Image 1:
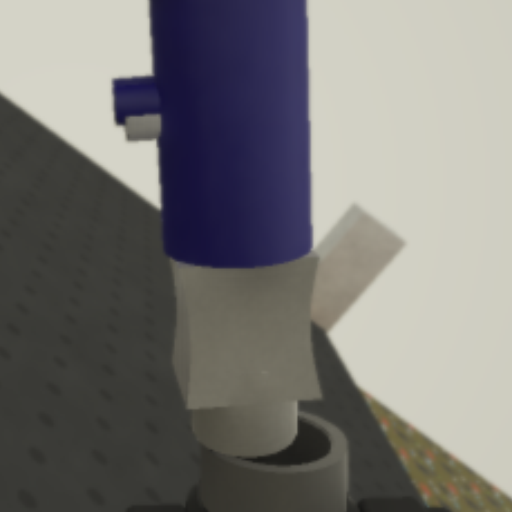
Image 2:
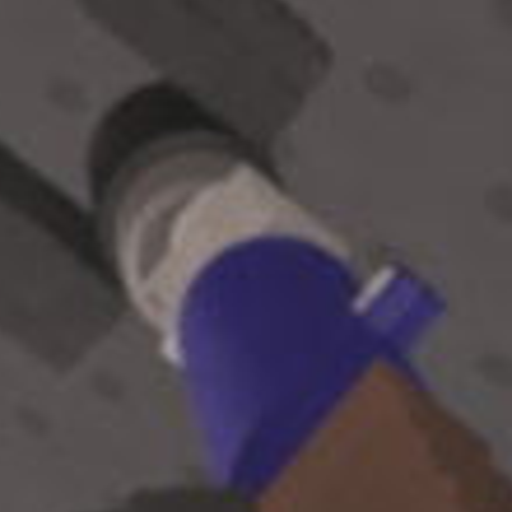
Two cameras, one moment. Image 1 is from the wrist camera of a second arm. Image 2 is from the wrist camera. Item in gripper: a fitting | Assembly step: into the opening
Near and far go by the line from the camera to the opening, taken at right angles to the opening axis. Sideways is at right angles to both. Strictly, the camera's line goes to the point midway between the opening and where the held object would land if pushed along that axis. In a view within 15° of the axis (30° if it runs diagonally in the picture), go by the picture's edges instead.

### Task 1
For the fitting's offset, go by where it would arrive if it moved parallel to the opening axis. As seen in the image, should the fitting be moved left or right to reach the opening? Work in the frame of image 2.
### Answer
Left
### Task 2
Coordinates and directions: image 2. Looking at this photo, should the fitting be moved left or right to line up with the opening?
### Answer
It should be moved left.
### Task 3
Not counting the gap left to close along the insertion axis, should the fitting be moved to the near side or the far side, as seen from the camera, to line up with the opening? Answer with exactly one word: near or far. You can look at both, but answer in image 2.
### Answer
far
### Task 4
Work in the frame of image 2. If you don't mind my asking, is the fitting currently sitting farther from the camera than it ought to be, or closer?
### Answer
closer
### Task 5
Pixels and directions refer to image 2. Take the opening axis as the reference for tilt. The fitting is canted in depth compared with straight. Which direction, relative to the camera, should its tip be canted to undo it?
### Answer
Toward the camera
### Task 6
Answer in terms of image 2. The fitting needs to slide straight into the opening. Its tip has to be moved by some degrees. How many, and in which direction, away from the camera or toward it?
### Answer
4 degrees, toward the camera.
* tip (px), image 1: (244, 430)
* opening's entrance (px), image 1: (272, 436)
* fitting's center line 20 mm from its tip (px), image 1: (236, 247)
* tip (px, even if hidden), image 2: (234, 242)
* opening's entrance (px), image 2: (208, 260)
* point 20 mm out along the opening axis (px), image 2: (246, 368)
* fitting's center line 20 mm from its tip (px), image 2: (273, 329)
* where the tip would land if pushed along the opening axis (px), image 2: (233, 239)
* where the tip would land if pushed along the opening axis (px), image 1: (244, 435)
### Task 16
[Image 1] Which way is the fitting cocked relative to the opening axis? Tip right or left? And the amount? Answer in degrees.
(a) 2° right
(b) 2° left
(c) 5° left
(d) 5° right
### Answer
a
